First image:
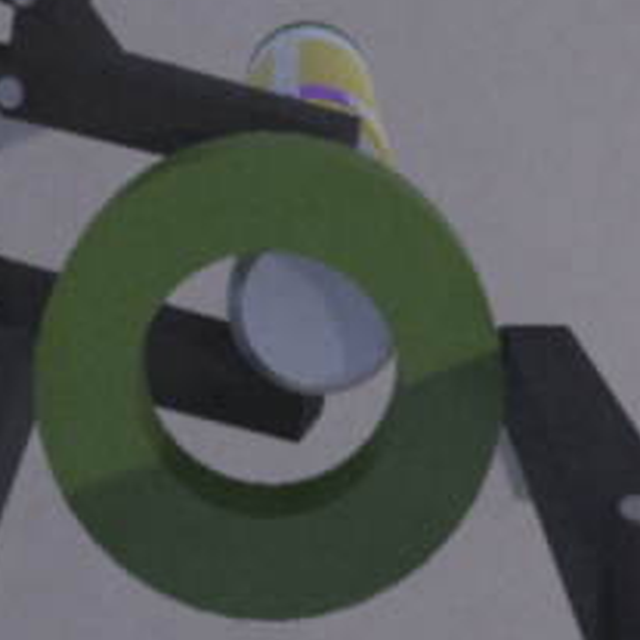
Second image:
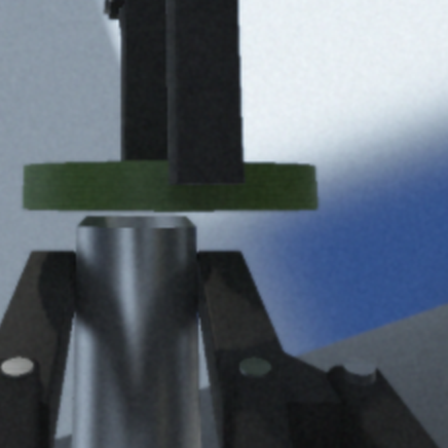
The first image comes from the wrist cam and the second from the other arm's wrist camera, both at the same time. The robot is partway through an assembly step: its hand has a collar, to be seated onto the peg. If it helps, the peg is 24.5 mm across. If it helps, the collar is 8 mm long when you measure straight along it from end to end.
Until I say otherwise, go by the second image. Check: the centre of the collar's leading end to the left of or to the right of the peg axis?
right
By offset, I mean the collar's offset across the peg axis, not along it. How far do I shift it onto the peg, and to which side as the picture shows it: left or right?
6.7 mm to the left
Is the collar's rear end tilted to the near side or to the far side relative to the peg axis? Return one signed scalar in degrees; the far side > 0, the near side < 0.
0
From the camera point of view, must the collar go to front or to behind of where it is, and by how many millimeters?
To behind, 5.5 mm
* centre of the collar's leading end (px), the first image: [269, 356]
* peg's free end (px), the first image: [319, 307]
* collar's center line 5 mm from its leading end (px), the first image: [268, 373]
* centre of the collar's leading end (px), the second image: [169, 209]
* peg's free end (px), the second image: [136, 215]
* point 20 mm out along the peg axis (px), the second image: [136, 115]
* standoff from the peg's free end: 1.3 mm
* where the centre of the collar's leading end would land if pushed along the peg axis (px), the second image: [169, 216]
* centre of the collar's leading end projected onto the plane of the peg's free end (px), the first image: [270, 352]
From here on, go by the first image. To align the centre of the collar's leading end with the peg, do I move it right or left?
right
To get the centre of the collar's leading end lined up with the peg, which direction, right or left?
right
